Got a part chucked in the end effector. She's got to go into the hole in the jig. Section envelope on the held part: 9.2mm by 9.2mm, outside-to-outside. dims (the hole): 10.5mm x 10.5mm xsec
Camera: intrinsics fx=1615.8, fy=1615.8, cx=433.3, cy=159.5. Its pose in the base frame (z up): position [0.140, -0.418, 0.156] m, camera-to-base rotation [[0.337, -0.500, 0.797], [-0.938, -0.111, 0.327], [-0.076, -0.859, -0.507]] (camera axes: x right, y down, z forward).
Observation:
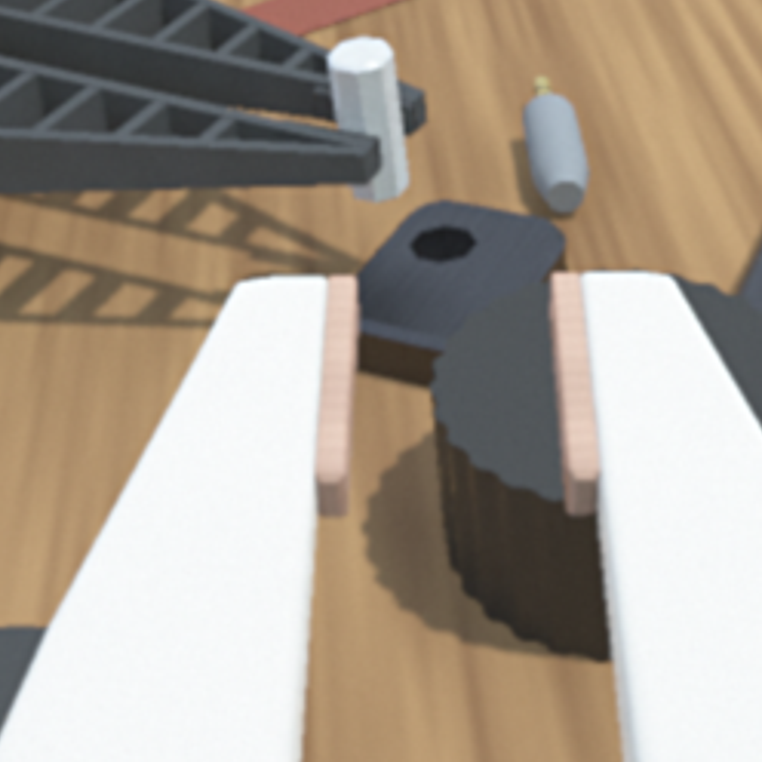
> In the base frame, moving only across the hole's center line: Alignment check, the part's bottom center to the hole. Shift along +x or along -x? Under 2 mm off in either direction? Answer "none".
+x
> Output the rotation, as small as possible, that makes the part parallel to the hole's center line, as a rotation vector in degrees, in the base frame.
[0, 3, 0]
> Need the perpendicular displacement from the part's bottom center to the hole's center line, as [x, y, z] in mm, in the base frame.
[4.0, -8.6, 0.0]
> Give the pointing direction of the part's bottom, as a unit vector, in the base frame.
[0.05, 0.00, -1.00]
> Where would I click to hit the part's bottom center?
(378, 188)
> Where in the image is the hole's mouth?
(443, 243)
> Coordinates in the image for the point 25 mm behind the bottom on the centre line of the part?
(359, 52)
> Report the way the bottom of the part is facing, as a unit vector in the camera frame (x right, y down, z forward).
[0.10, 0.83, 0.55]
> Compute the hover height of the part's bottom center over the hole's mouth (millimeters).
12.1 mm
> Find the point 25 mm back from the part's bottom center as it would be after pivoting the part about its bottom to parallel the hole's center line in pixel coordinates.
(363, 48)
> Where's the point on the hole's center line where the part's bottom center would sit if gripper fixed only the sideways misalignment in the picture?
(437, 181)
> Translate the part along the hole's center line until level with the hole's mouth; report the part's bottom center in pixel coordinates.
(385, 250)
